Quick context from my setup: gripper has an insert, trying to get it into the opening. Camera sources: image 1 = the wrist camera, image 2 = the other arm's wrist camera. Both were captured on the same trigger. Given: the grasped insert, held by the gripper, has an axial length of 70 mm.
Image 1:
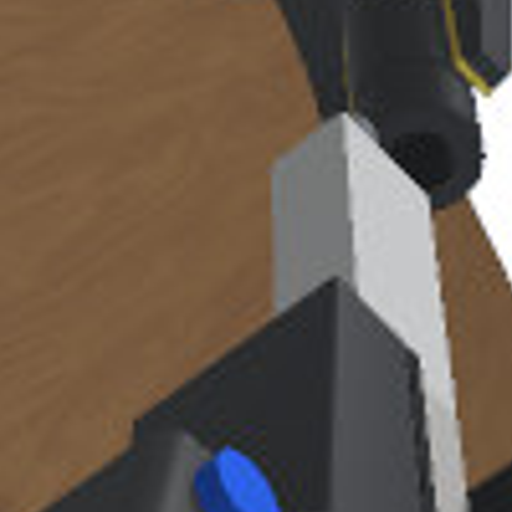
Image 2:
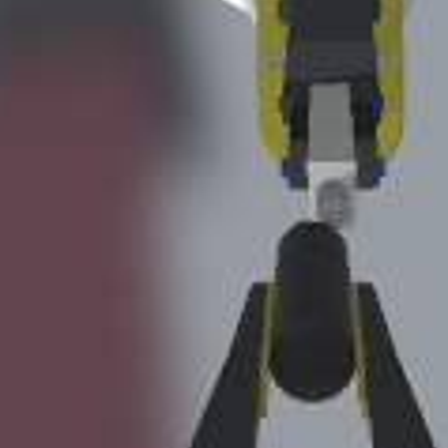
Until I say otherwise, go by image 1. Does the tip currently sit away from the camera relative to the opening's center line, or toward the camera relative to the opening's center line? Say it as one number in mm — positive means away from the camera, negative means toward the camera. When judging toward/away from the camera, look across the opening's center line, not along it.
-3.1

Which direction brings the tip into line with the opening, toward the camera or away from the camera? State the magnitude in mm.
away, 3.1 mm

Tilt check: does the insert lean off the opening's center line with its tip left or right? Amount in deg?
0 deg

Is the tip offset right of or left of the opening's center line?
left

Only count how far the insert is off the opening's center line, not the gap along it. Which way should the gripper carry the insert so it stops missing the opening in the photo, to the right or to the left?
It should carry it to the right.

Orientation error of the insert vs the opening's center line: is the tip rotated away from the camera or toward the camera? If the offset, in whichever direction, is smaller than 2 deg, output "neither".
neither
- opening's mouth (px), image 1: (421, 161)
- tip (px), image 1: (346, 139)
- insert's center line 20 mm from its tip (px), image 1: (357, 276)
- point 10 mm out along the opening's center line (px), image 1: (430, 226)
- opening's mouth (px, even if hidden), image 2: (312, 254)
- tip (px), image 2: (332, 214)
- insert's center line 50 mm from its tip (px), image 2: (329, 98)
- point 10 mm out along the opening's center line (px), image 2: (312, 221)
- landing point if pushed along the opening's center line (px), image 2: (332, 215)
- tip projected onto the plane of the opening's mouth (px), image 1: (346, 138)

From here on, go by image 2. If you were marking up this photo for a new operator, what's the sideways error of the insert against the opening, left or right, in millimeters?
Right, 3.1 mm

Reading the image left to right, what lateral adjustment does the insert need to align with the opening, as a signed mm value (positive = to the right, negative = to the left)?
-3.1 mm
